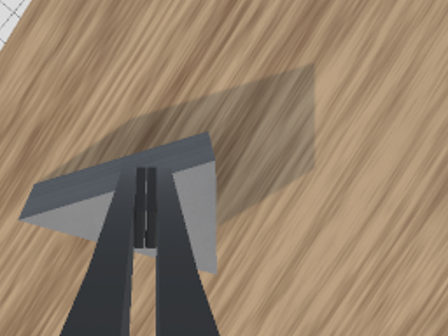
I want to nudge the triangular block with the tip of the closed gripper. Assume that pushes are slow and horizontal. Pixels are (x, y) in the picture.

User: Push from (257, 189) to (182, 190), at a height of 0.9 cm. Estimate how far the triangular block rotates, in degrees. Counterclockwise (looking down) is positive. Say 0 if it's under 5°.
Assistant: 0
